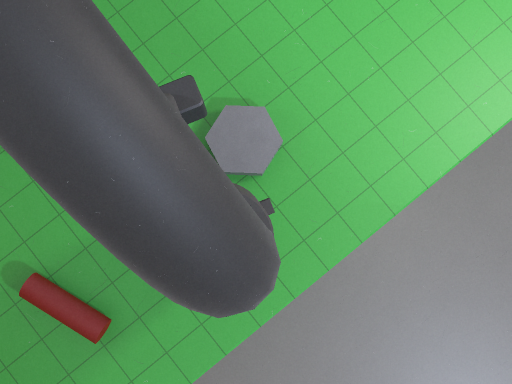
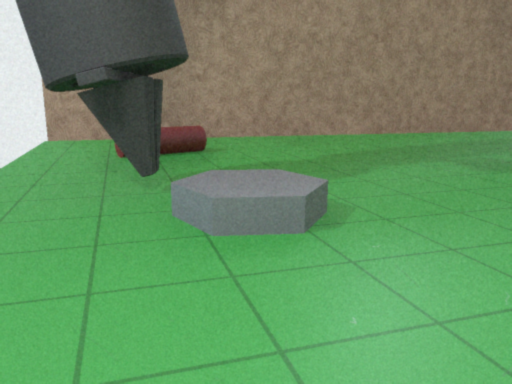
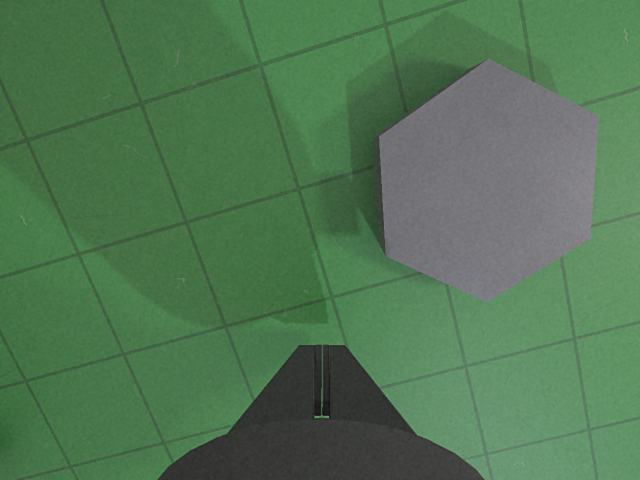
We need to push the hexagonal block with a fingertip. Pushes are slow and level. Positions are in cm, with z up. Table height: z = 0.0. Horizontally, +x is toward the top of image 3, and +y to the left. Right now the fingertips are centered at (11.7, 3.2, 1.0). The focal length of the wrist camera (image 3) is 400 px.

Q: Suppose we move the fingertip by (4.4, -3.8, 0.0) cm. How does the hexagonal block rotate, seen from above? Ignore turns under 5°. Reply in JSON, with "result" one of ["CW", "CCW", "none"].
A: {"result": "none"}

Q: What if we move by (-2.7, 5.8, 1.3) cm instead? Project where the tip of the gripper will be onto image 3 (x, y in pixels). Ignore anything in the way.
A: (158, 437)
